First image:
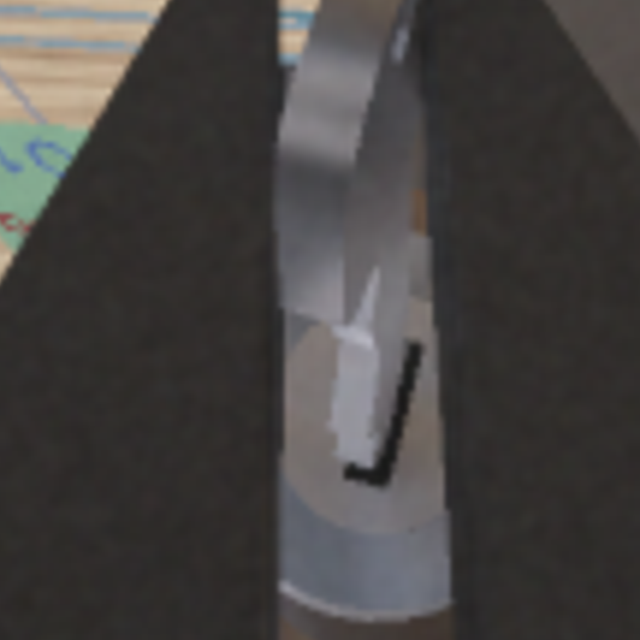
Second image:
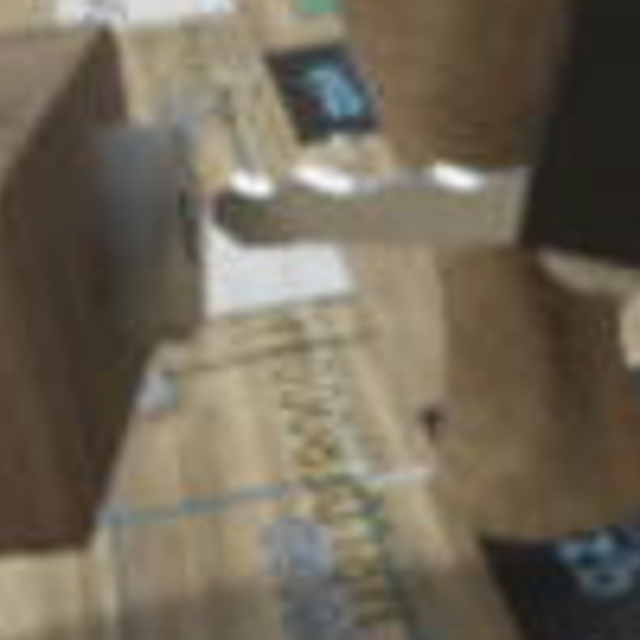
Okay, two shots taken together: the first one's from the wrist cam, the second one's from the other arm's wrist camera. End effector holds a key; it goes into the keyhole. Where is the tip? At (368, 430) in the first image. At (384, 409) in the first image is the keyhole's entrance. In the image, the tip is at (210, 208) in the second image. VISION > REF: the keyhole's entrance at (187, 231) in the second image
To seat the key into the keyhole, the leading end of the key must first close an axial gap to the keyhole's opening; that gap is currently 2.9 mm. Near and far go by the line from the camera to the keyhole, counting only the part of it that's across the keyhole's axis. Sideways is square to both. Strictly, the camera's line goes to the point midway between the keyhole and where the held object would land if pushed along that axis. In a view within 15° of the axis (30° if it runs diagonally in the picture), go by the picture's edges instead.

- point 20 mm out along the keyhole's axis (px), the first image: (334, 263)
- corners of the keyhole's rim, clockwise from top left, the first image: (381, 333), (425, 343), (388, 490), (342, 478)
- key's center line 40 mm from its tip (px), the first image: (369, 109)
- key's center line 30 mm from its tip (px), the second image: (498, 201)
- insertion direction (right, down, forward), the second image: [-0.99, 0.09, -0.05]
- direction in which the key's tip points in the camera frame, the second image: [-1.00, 0.01, 0.08]
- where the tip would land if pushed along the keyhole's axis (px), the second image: (183, 211)
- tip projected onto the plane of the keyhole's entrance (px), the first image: (375, 449)

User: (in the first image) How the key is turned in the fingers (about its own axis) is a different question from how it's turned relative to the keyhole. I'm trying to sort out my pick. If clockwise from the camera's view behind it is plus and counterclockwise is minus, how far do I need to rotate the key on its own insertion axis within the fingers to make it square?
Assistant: -19°

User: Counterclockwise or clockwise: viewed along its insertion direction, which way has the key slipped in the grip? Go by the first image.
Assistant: It has slipped clockwise in the grip.

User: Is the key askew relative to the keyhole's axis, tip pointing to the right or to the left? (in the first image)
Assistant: left

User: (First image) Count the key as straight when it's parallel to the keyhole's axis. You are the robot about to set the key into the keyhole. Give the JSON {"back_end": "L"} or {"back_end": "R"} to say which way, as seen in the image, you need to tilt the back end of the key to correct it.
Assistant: {"back_end": "L"}

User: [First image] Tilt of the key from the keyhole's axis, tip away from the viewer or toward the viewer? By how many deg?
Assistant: away, 4 deg

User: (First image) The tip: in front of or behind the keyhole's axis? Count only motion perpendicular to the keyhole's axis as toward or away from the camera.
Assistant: in front

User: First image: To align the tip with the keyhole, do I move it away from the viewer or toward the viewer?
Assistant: away

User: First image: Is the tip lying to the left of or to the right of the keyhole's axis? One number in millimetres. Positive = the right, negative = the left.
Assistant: -1.3

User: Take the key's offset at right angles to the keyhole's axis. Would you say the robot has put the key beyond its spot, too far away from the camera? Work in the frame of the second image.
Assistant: No
